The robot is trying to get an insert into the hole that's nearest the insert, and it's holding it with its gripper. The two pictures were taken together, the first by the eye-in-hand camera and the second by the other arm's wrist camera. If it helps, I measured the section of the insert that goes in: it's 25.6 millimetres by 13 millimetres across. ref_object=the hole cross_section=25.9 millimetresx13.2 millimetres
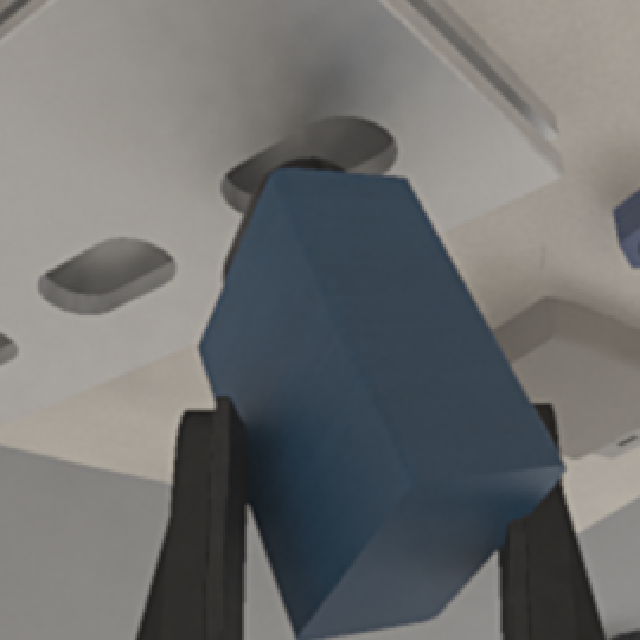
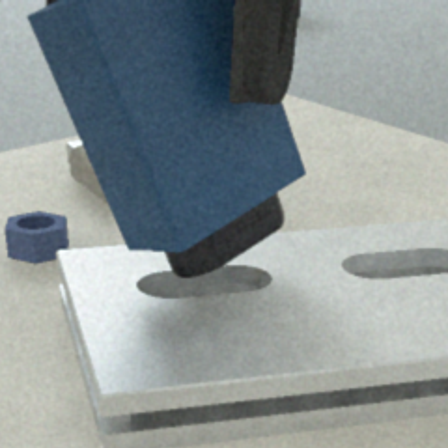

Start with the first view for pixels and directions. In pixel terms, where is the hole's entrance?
x=307, y=172

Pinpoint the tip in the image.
x=282, y=228

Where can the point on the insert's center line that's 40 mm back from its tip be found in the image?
x=392, y=489

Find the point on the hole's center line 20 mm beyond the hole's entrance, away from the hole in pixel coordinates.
x=300, y=304

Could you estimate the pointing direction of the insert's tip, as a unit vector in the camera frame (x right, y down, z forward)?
[-0.33, -0.64, 0.69]

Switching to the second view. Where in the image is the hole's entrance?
x=204, y=281

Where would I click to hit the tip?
x=231, y=247

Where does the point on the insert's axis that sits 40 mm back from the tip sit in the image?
x=147, y=30

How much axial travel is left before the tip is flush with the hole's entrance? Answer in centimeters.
0.54 cm

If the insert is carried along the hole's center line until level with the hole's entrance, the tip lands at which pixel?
x=231, y=274

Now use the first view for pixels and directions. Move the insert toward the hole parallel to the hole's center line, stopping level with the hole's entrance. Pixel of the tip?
x=284, y=195

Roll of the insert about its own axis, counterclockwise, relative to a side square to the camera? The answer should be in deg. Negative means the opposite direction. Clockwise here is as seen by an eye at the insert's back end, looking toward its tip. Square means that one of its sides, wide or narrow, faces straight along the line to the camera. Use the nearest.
-35.2

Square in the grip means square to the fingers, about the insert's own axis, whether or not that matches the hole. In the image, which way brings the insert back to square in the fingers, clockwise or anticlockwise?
anticlockwise

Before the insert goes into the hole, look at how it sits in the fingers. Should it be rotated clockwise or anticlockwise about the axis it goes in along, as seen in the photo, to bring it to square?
It should be rotated anticlockwise.

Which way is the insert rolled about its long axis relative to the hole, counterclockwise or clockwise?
counterclockwise

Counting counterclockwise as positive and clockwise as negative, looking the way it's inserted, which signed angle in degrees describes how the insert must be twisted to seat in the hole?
-27.1°

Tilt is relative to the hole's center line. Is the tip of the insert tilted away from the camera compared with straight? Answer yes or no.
yes

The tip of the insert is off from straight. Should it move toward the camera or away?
toward

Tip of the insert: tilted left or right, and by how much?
Left by 19.5°

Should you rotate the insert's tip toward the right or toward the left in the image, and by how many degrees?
Toward the right, 19.5°

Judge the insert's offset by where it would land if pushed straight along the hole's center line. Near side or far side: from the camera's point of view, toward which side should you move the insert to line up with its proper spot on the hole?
Near side

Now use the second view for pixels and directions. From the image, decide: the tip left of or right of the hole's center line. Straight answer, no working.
right
